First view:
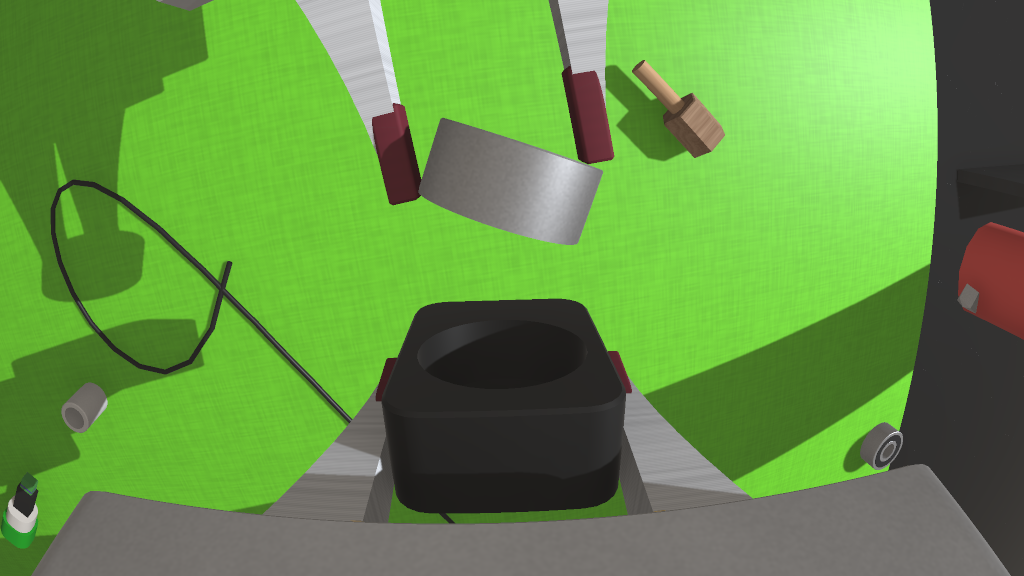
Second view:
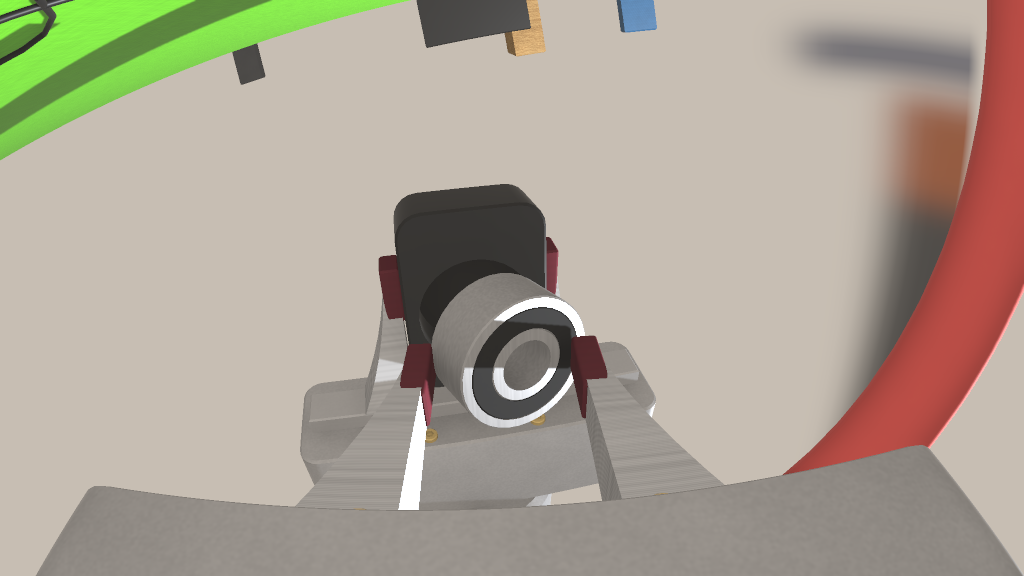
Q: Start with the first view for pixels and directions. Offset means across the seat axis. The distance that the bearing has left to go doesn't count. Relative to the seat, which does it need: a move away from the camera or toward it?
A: toward

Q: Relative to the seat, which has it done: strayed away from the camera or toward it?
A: away

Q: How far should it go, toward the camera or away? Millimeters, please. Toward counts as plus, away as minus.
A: +6.3 mm

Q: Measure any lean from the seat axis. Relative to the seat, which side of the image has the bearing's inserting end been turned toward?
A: Left

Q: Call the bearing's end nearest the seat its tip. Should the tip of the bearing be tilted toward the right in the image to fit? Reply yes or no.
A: yes

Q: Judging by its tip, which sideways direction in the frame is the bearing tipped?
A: Left
